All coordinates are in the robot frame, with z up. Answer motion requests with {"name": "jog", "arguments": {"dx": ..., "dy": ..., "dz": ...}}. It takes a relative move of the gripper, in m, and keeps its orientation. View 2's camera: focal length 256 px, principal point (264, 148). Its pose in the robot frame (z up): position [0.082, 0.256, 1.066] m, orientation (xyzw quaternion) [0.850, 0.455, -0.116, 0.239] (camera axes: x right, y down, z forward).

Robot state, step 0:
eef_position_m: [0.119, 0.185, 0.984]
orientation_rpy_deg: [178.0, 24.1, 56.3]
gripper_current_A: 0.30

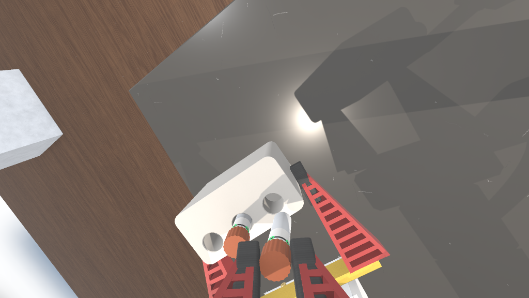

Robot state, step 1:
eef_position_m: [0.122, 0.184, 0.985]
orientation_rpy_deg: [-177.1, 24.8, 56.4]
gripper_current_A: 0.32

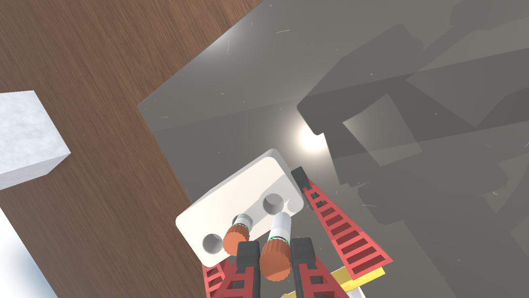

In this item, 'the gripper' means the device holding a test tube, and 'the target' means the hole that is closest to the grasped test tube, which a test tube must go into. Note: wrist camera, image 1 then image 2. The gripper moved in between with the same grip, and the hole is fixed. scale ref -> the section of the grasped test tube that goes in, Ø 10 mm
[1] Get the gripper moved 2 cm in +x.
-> {"name": "jog", "arguments": {"dx": 0.020, "dy": 0.000, "dz": 0.000}}

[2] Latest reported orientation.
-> [-177.1, 24.8, 56.4]

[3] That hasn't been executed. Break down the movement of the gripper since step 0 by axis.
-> [0.003, -0.001, 0.001]

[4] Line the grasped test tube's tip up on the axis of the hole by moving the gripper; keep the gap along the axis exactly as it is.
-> {"name": "jog", "arguments": {"dx": -0.008, "dy": -0.001, "dz": 0.000}}
